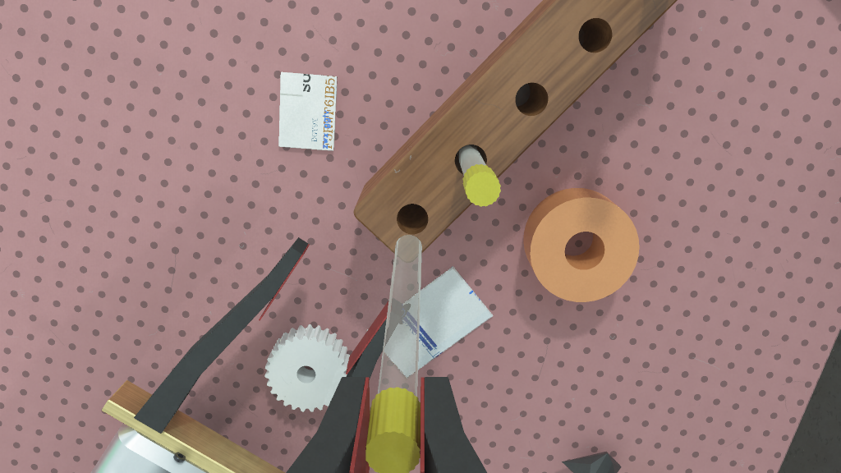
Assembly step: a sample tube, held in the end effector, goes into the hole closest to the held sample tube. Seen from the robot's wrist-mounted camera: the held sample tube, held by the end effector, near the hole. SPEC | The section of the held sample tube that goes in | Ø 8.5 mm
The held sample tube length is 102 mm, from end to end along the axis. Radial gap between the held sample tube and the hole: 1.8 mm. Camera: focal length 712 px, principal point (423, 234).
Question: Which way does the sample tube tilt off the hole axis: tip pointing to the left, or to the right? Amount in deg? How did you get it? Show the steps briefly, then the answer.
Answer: Tip at (408, 245)
50 mm back along its center line: (402, 321)
If it were straight, that would be at (405, 298)
The difference has a component of 2.3 px to the left
At about 3.91 px/mm, that's 2.3 / 3.91 = 0.6 mm
Its back end leans asin(0.6 / 50) = 1° that way, so its tip points to the right
So: 1 degree right
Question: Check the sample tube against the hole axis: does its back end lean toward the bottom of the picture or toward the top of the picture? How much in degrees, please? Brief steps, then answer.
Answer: Tip at (408, 245)
50 mm back along its center line: (402, 321)
If it were straight, that would be at (405, 298)
The difference has a component of 23.5 px toward the bottom of the picture
At about 3.68 px/mm, that's 23.5 / 3.68 = 6.4 mm
Its back end leans asin(6.4 / 50) = 7° that way, so its tip points toward the top of the picture
So: 7 degrees down
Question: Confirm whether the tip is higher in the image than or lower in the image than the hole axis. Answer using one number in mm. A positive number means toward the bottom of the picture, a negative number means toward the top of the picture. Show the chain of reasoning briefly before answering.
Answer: Tip at (408, 245), hole at (412, 219)
Gap along the axis ≈ 45.0 mm
Pushed straight in, it lands at (411, 214)
Its miss has a component of 4.7 px toward the top of the picture
Scale that way ≈ 2.54 px/mm
Offset = 4.7 / 2.54 = 1.9 mm
So: -1.9
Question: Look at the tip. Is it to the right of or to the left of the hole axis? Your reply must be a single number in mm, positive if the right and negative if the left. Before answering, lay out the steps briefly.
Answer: Tip at (408, 245), hole at (412, 219)
Gap along the axis ≈ 45.0 mm
Pushed straight in, it lands at (411, 214)
Its miss has a component of 1.4 px to the left
Scale that way ≈ 2.61 px/mm
Offset = 1.4 / 2.61 = 0.5 mm
So: -0.5
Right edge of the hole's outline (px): (428, 219)
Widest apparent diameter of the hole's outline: 31 px
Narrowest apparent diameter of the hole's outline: 30 px
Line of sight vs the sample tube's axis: 23 degrees
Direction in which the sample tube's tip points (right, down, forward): [0.01, -0.37, 0.93]
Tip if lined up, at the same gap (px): (410, 251)
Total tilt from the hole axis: 7 degrees
